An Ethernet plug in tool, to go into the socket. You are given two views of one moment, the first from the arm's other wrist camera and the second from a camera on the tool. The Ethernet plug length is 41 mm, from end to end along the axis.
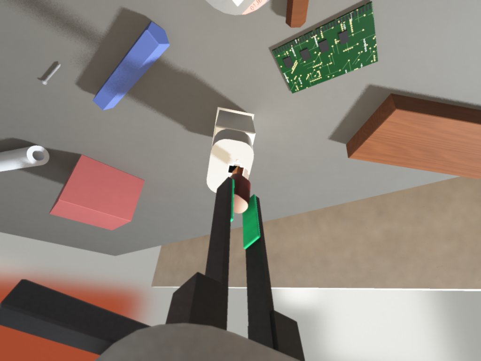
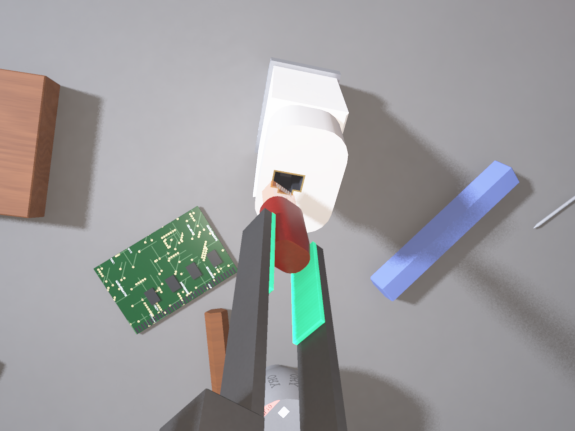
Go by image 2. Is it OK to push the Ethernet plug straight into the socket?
Not yet. Tilt the Ethernet plug's rear end 5° left, pivoting on its tip. Twist it 29° counterclockwise, as seen from its rear end. Shift the Ethernet plug 4.0 mm right and 1.2 mm closer to the camera. Then guide it straight in.
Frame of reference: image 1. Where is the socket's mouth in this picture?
(235, 170)
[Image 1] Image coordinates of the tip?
(240, 173)
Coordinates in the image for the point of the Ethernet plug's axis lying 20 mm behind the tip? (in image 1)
(238, 186)
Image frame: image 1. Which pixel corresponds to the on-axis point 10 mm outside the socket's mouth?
(235, 176)
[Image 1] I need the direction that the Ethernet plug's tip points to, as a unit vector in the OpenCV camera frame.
[0.08, -0.49, 0.87]
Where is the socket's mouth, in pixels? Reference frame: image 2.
(287, 181)
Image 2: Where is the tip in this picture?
(278, 192)
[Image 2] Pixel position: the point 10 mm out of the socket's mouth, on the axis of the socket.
(288, 193)
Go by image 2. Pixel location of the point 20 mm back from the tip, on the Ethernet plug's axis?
(282, 220)
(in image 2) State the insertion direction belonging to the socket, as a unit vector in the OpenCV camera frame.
[-0.01, -0.54, 0.84]
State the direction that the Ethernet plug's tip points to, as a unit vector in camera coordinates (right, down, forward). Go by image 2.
[-0.10, -0.55, 0.83]
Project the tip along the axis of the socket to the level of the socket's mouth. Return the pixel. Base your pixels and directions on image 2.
(278, 183)
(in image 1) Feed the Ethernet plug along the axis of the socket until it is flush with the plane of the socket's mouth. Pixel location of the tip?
(240, 168)
